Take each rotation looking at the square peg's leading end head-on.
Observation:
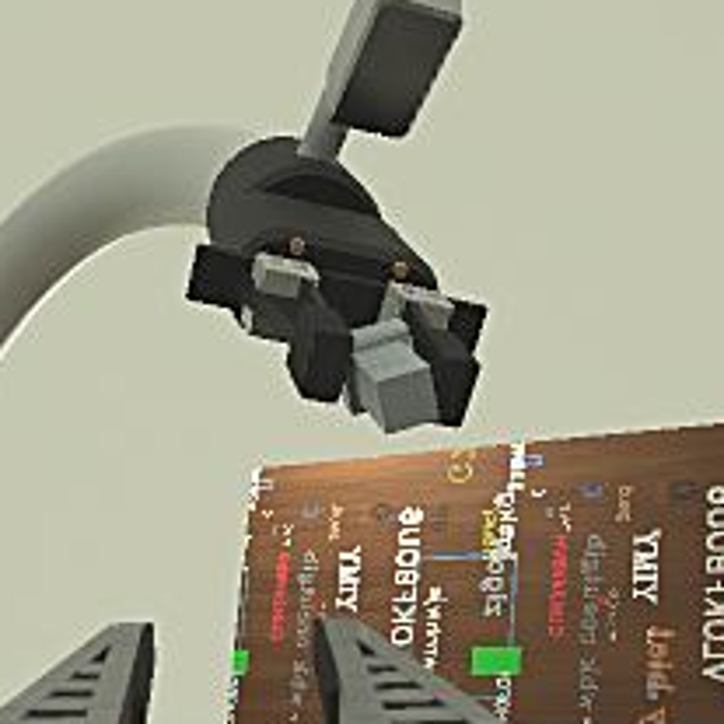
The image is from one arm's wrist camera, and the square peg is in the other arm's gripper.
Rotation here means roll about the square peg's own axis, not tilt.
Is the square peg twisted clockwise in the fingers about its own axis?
No
